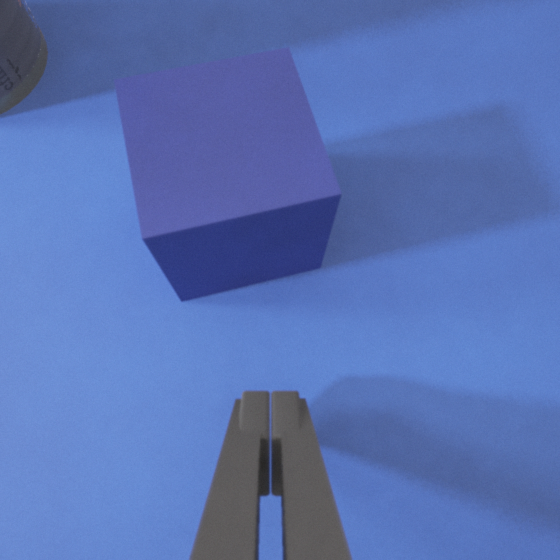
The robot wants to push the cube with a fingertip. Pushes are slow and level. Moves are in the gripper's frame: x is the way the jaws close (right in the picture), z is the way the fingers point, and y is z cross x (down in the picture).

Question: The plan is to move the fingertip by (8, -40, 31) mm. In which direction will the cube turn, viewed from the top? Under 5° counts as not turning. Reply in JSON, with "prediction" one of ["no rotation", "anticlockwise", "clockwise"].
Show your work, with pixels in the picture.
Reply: The push goes from (270, 417) to (298, 224).
In the picture, it goes mostly up.
The center of mass is at (230, 185). Projected to the push's height, it's at (233, 207).
The push's line passes right of the center of mass.
Pushing up, right of the center of mass, turns it counterclockwise.
Answer: {"prediction": "anticlockwise"}
